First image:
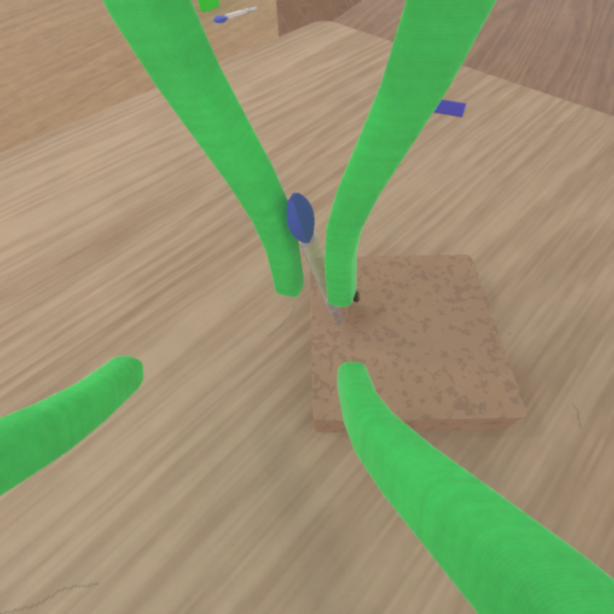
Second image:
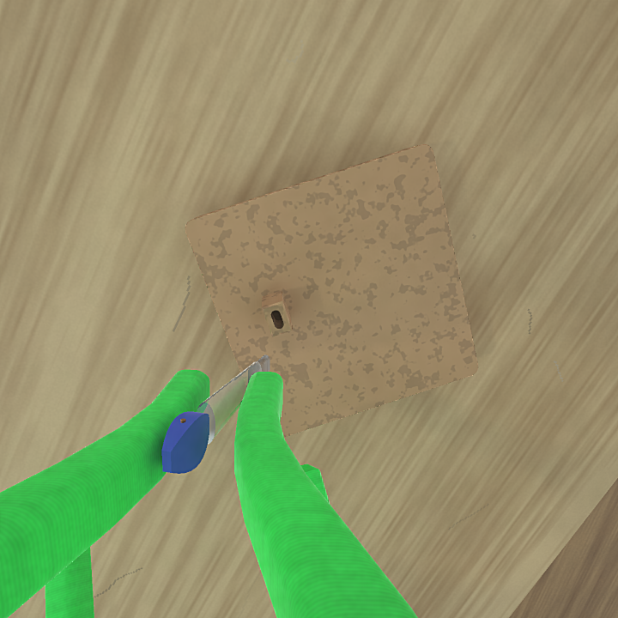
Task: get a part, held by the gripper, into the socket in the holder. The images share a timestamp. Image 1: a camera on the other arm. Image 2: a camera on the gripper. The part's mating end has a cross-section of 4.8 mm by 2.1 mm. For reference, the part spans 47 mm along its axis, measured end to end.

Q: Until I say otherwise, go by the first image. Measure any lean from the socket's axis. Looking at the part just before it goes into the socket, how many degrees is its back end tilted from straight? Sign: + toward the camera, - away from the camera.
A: -6.7°

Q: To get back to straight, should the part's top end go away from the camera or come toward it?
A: Toward

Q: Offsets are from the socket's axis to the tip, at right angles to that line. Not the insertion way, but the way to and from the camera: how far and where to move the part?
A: 11 mm farther from the camera

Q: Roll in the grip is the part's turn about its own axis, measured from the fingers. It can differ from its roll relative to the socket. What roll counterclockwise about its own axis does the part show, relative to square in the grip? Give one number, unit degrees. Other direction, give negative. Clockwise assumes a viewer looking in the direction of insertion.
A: -0.1

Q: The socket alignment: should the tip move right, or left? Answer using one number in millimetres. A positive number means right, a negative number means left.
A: +5

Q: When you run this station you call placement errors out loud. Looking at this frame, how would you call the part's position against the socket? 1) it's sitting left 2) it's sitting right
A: 1

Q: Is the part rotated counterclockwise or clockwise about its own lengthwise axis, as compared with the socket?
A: clockwise

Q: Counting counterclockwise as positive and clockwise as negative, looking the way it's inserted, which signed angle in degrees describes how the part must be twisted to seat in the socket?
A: 18.8°

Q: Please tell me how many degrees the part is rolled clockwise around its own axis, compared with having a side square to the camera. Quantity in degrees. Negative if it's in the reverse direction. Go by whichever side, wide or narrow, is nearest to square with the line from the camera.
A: +31.5

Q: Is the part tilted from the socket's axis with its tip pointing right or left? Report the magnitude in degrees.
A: right, 17.8 degrees

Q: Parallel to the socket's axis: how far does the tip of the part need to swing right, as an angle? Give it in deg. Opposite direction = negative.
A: -17.8

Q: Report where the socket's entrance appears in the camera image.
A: [355, 296]

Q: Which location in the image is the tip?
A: [339, 320]

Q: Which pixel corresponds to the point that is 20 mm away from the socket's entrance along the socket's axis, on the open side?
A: [361, 257]

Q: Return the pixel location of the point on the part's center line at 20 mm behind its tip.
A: [323, 277]

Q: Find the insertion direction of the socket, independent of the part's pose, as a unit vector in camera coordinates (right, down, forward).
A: [0.02, 0.57, 0.82]

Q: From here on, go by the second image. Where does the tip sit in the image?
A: [266, 363]

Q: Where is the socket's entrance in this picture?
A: [277, 319]

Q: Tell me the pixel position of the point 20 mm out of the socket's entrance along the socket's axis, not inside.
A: [279, 348]

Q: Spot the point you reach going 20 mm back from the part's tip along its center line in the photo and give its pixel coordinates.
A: [236, 393]

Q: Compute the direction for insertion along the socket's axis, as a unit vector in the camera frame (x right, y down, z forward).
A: [-0.09, -0.28, 0.96]

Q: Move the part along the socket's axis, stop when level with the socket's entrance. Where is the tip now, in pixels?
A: [266, 362]

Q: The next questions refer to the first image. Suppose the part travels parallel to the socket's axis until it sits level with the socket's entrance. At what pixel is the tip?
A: [339, 321]

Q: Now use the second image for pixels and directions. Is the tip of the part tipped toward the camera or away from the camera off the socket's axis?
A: away

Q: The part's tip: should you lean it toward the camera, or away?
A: toward

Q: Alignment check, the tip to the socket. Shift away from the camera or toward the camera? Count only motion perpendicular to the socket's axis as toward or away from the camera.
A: toward

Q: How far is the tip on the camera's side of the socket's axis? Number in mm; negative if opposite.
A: -12
